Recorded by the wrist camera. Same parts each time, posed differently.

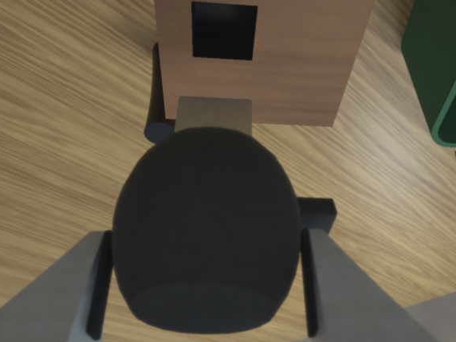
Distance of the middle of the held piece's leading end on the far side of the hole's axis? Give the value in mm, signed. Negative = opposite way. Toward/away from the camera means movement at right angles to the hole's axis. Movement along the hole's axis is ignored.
7

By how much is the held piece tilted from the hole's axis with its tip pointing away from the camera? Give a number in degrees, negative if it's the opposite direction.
0

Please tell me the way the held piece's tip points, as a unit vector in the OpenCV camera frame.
[-0.01, -0.81, 0.59]

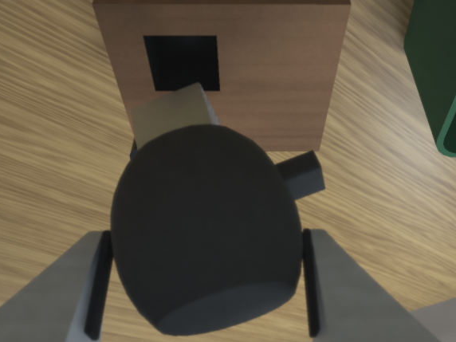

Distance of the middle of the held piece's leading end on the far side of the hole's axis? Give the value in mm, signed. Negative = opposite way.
5

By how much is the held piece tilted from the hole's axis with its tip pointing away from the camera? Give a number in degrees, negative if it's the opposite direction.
-1

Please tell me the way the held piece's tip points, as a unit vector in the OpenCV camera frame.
[-0.27, -0.83, 0.48]

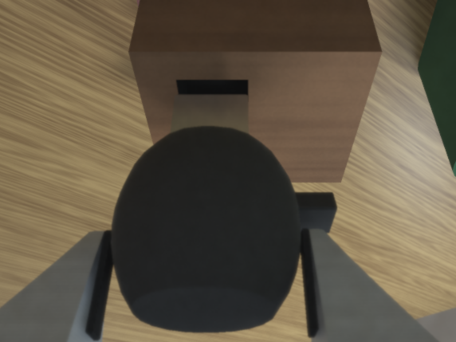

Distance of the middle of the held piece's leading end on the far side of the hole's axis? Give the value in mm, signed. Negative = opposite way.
0

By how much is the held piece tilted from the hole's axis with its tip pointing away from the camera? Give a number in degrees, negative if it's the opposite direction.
0

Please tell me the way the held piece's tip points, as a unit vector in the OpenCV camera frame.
[-0.02, -0.83, 0.56]

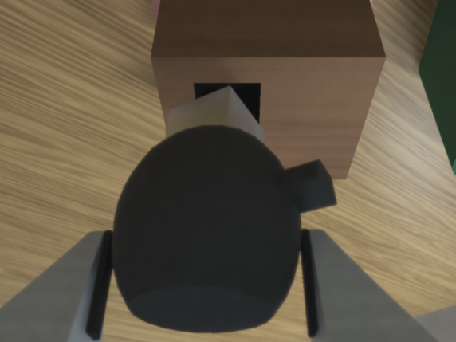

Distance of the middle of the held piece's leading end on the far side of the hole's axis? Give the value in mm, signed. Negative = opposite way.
-5

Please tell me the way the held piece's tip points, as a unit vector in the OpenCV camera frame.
[0.02, -0.83, 0.56]
